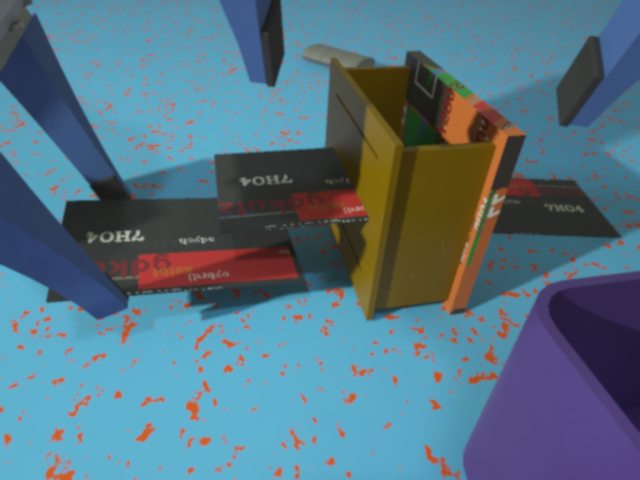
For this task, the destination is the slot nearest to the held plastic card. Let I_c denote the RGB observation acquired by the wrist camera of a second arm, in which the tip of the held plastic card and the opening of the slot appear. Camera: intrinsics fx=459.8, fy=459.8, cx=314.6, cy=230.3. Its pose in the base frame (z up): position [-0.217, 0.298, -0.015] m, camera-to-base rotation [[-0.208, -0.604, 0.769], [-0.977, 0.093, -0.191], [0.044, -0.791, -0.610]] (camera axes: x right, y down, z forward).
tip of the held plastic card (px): [289, 234]
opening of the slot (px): [343, 228]
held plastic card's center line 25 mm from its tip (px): [228, 237]
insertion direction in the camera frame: [0.98, -0.09, 0.19]
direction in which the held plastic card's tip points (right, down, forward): [0.95, -0.04, 0.32]
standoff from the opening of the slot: 24.1 mm
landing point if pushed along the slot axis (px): [344, 229]
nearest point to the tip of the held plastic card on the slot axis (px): [288, 233]
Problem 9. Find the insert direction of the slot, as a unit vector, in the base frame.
[0.00, -1.00, 0.00]
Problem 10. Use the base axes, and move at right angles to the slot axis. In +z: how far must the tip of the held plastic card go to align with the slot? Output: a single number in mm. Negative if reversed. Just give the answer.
-0.5
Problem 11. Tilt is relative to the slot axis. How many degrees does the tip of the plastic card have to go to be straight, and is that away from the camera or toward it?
8°, toward the camera
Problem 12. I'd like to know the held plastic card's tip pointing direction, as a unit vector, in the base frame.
[0.07, -0.99, -0.12]
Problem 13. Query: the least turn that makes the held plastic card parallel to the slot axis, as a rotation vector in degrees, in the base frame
[-7, 0, -4]
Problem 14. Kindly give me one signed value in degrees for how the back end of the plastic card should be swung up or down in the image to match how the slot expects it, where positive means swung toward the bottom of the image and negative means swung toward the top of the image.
+3°
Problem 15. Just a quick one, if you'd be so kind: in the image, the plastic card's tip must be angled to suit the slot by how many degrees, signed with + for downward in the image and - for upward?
-3°
